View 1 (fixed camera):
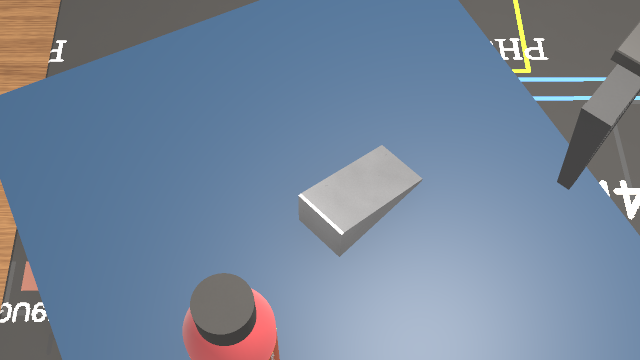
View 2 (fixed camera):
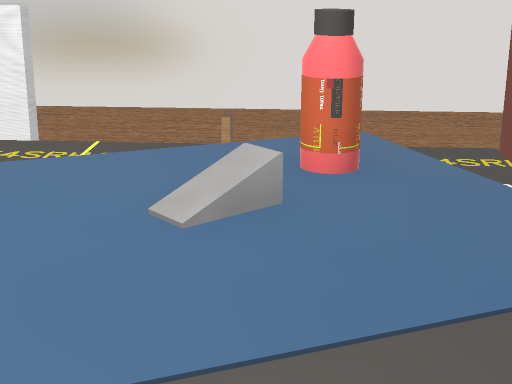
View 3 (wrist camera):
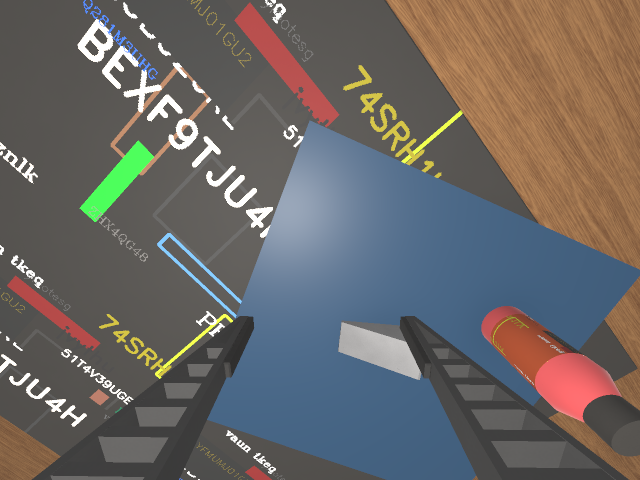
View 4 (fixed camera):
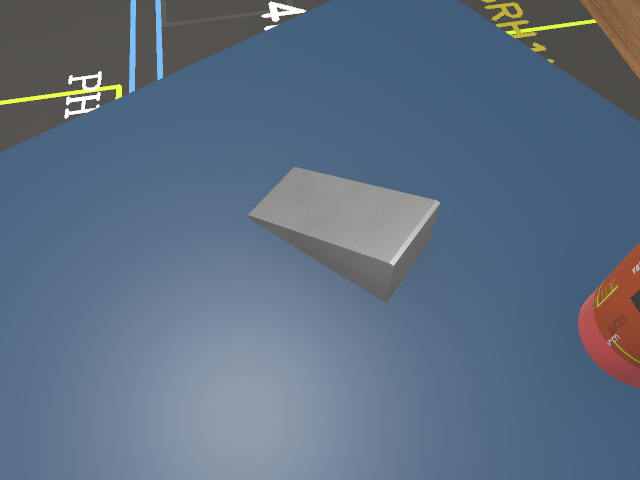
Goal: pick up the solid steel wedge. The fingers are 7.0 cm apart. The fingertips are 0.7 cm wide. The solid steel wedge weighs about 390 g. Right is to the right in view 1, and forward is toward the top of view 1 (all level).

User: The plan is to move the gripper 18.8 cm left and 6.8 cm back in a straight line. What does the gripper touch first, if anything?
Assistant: Nothing
